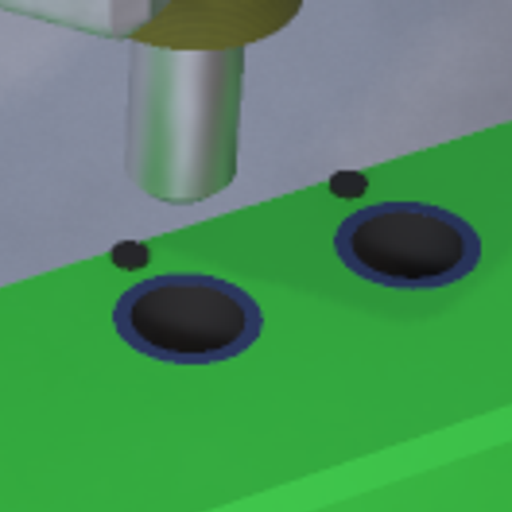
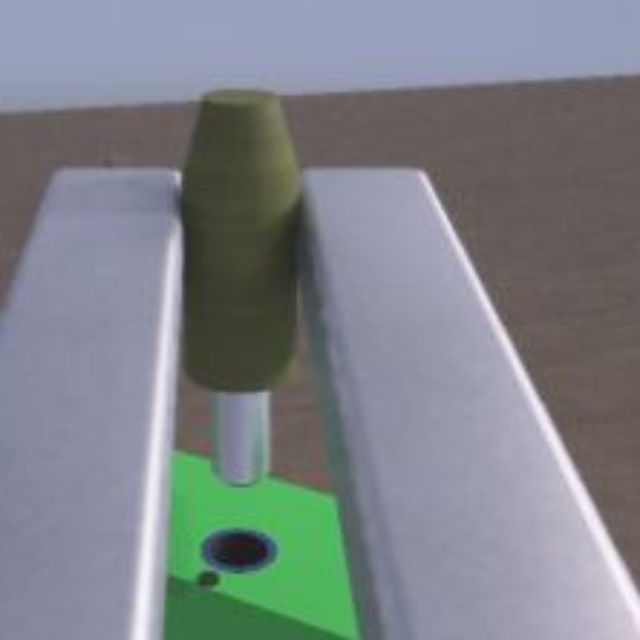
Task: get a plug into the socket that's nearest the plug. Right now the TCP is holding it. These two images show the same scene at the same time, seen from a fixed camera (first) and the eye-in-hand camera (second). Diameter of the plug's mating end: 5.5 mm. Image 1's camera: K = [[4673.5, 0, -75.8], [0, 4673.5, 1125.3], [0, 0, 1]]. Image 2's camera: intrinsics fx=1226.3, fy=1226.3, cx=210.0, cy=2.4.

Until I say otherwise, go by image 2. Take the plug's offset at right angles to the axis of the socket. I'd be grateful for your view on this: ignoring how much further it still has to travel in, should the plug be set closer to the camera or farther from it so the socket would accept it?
farther
